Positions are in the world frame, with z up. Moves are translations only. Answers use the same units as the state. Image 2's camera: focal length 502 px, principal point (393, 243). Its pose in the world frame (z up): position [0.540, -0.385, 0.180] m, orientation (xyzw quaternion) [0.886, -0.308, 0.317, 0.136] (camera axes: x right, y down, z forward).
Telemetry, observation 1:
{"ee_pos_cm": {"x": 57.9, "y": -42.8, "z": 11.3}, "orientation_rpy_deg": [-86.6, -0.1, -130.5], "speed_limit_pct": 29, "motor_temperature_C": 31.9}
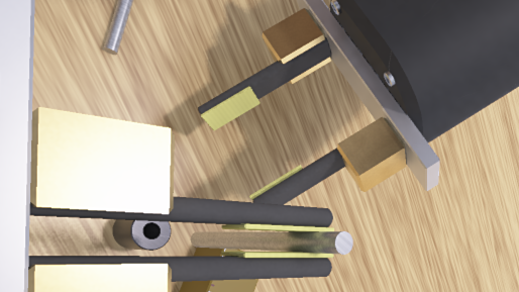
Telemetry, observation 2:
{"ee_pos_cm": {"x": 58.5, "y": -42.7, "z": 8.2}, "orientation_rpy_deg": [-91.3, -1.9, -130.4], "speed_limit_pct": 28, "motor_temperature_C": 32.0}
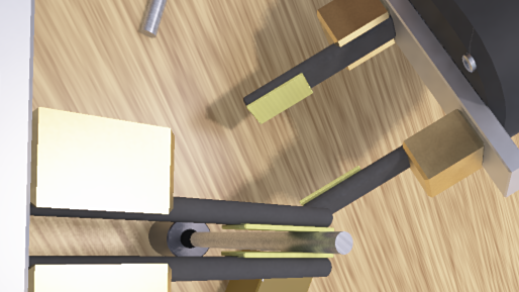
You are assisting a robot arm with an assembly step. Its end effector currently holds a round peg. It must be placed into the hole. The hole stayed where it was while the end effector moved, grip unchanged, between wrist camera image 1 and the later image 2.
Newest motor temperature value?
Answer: 32.0 C
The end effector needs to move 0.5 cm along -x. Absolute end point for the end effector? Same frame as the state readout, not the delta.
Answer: {"x": 58.0, "y": -42.7, "z": 8.2}
